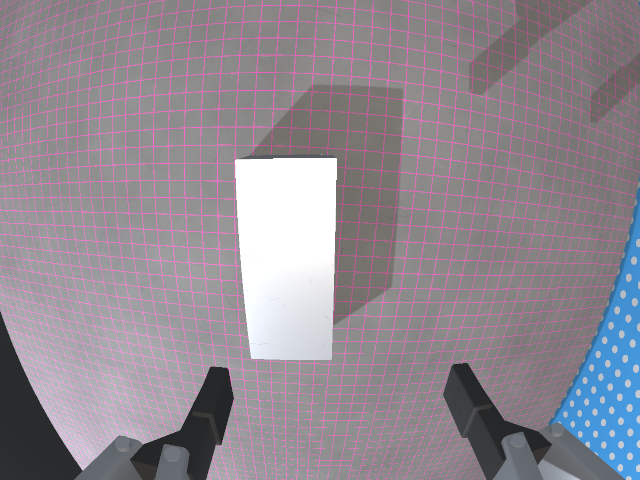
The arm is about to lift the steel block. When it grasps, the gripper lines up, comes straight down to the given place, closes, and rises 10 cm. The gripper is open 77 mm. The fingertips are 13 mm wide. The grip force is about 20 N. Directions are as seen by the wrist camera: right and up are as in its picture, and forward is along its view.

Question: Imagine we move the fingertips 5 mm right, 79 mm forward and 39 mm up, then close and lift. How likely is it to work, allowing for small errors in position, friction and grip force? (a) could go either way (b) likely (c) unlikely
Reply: c
